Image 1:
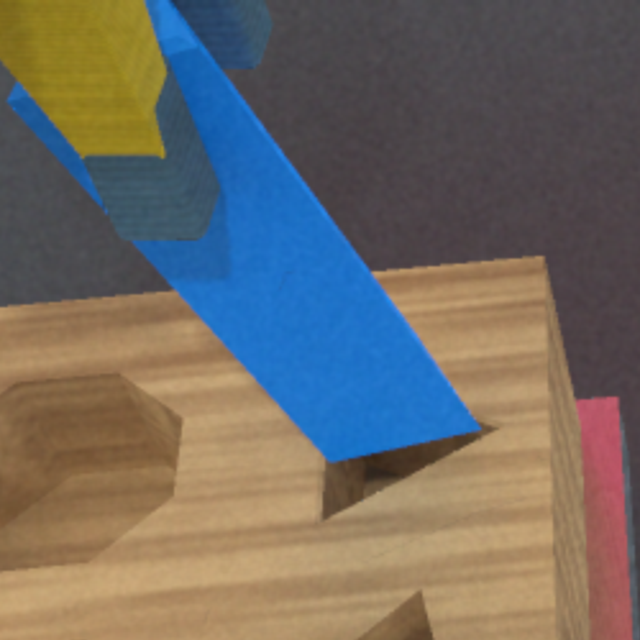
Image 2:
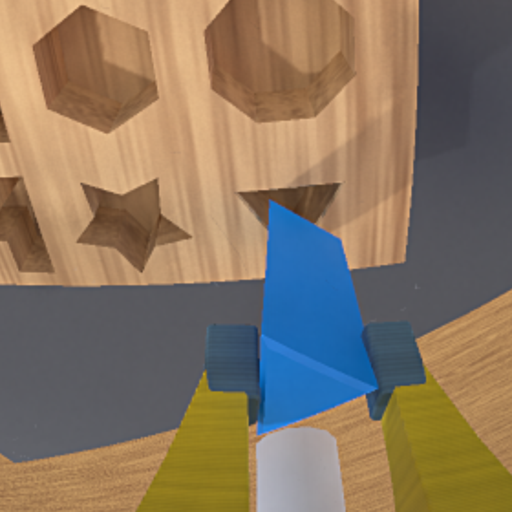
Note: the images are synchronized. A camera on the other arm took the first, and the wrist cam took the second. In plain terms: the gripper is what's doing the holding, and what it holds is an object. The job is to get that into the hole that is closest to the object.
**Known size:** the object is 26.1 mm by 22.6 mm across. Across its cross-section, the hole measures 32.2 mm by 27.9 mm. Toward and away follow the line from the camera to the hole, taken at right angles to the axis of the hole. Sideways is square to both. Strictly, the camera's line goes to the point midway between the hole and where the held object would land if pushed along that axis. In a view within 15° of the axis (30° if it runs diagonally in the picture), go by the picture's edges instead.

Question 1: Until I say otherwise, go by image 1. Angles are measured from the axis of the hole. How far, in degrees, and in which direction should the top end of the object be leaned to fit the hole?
15° to the right
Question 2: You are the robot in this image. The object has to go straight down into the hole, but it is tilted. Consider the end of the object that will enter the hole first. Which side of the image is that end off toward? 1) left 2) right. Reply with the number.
2
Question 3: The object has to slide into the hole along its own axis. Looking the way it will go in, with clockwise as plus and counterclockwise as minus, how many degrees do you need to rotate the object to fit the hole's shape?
-35°
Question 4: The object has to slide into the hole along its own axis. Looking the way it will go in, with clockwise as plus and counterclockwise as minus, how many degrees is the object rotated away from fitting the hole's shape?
+35°
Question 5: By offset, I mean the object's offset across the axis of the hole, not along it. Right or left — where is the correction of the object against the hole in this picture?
Left
